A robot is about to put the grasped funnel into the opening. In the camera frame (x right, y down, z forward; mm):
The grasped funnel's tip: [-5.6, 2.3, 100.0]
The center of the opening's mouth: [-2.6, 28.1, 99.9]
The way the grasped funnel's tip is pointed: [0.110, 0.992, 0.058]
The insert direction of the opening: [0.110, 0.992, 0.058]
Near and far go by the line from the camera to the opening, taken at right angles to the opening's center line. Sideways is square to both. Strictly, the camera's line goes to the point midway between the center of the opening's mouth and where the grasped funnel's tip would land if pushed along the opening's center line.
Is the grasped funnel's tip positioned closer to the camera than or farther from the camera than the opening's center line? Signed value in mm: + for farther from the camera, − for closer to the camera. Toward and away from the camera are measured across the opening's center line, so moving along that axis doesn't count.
1.6

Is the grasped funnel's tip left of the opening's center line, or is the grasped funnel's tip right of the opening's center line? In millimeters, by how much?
0.0 mm

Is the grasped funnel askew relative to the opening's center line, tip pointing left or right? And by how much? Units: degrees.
0 degrees
